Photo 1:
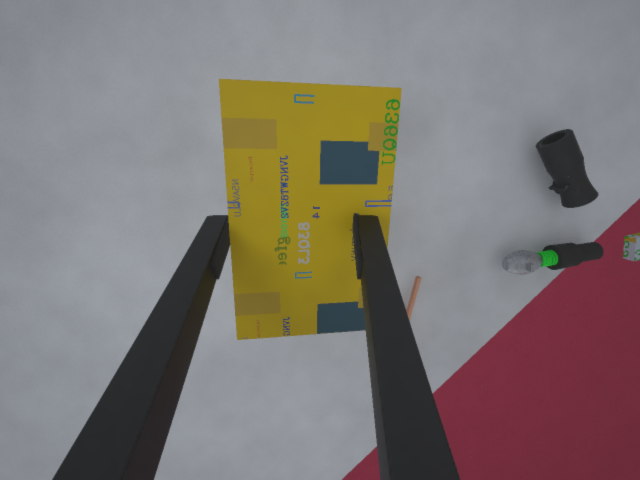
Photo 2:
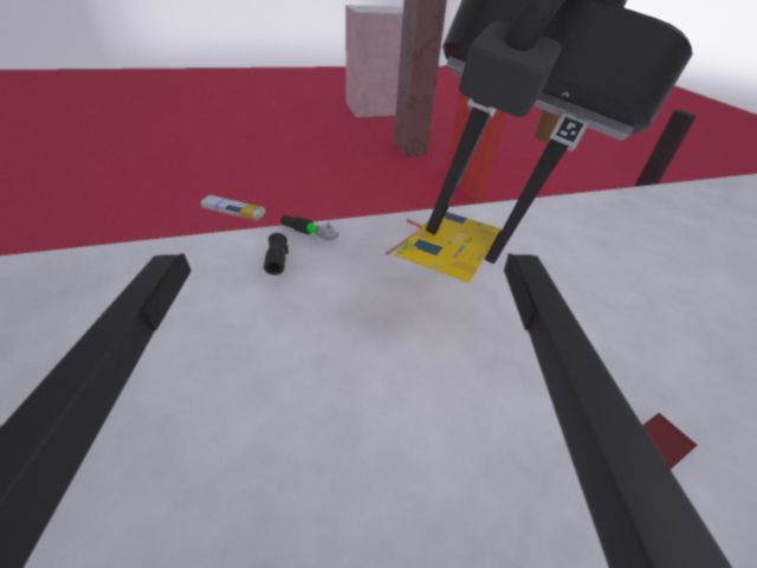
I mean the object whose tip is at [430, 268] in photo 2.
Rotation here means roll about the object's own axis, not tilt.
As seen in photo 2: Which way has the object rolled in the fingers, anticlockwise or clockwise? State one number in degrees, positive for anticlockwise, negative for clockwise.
9
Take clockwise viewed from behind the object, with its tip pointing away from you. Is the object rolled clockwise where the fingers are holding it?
Yes
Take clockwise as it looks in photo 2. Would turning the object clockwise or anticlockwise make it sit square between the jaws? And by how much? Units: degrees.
Clockwise, 9°
